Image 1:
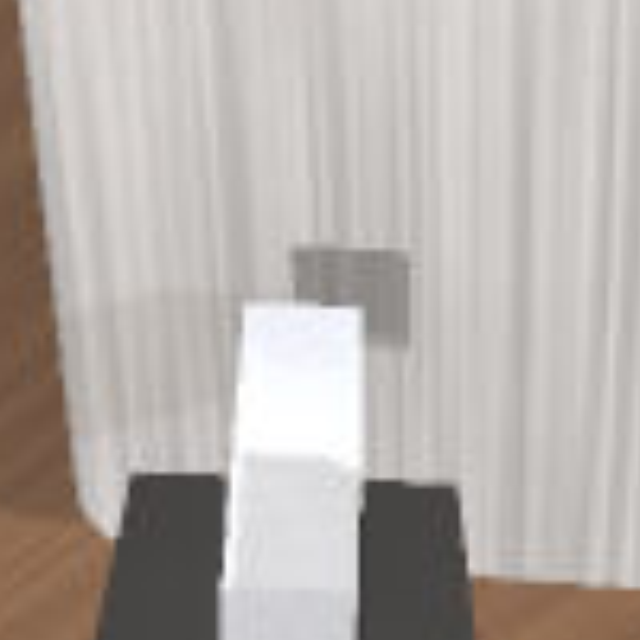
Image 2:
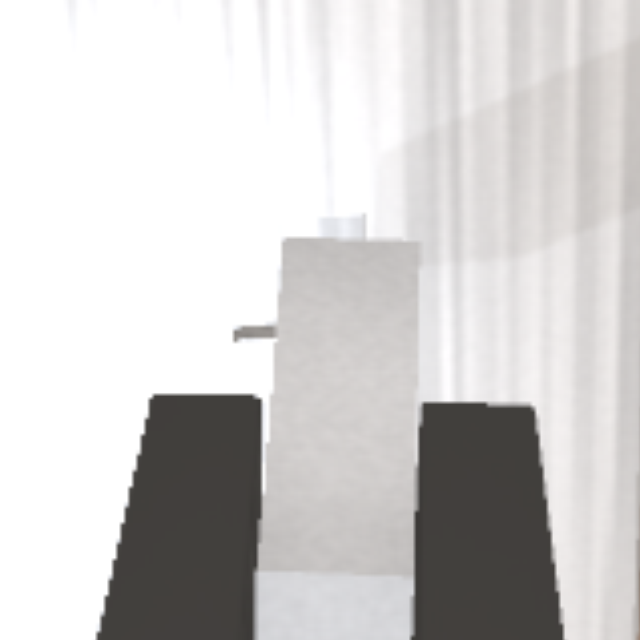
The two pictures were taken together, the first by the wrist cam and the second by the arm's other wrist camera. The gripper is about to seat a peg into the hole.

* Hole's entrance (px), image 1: [350, 297]
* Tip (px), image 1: [302, 353]
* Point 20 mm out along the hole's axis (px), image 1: [308, 482]
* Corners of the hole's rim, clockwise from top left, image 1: [288, 244], [409, 251], [411, 349], [293, 342]
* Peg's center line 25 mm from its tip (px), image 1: [290, 588]
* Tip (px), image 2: [349, 294]
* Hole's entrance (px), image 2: [297, 278]
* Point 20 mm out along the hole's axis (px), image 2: [327, 472]
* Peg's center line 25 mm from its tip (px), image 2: [336, 571]
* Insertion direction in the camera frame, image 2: [-0.02, -0.58, 0.82]
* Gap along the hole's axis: 4.6 mm
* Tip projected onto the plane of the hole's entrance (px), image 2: [342, 253]
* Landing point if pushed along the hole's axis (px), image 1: [311, 313]
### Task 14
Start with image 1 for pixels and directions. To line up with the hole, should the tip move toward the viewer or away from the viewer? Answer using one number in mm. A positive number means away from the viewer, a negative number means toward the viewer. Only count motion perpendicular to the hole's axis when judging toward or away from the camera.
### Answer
-2.1
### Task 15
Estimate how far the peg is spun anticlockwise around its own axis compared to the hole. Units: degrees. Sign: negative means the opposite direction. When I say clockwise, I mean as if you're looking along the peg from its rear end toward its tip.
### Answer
-3.1
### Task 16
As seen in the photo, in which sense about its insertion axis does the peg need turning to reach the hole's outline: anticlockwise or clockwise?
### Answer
anticlockwise
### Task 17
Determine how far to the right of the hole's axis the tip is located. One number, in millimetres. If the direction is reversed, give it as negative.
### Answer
-2.4
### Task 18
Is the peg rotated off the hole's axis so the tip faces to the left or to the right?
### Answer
Left
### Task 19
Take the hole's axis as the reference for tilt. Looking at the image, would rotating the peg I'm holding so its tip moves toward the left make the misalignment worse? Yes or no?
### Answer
Yes
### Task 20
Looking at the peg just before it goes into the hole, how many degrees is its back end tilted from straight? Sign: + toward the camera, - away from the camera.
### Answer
+4.0°
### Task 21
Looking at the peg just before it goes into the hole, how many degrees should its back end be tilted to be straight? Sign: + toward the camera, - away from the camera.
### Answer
-4.0°
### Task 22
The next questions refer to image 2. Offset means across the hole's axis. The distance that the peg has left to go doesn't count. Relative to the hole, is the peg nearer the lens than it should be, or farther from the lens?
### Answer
Nearer
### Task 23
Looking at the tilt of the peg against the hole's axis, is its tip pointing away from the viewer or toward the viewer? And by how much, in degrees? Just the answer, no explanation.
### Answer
Toward, 1.7°
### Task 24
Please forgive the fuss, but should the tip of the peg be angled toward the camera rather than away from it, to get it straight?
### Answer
No
